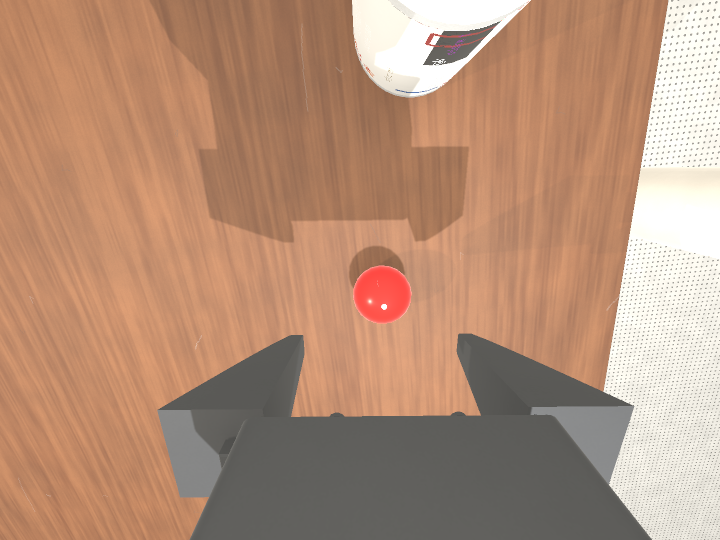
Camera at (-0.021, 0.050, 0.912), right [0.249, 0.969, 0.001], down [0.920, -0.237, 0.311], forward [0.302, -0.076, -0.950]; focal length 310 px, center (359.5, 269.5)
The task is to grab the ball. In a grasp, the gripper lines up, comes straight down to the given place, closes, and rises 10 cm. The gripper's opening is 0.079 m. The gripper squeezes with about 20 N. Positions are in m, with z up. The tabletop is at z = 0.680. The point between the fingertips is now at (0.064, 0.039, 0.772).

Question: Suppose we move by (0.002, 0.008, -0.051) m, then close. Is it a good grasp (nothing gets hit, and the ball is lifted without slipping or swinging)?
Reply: No

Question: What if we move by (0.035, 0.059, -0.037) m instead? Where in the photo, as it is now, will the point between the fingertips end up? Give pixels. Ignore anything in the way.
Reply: (477, 338)

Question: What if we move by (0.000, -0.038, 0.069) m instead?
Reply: (275, 488)

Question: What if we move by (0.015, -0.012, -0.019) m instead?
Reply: (365, 351)

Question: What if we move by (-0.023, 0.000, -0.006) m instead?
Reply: (369, 298)
